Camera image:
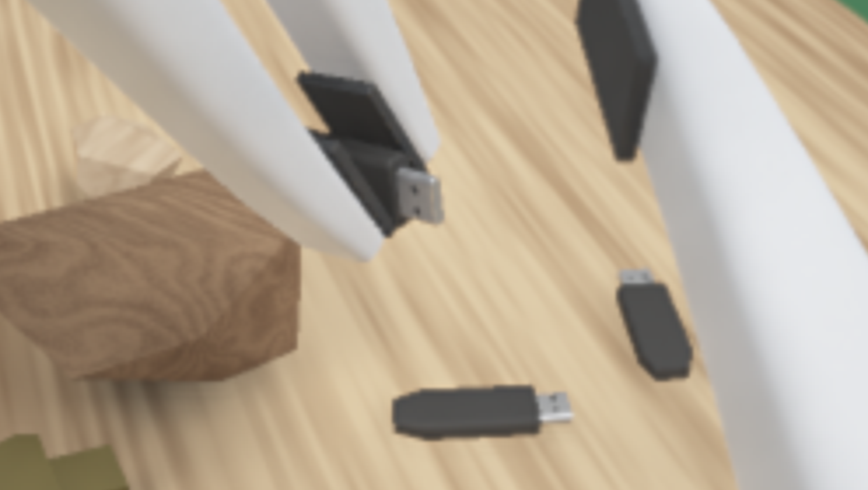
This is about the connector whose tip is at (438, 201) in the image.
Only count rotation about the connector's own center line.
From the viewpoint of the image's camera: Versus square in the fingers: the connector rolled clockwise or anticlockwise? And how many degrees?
28 degrees clockwise
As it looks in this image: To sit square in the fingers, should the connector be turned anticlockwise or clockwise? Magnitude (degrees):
28 degrees anticlockwise
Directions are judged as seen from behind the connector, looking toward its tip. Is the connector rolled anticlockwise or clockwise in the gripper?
anticlockwise
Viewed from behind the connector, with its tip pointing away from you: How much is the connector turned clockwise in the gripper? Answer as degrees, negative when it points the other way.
-28
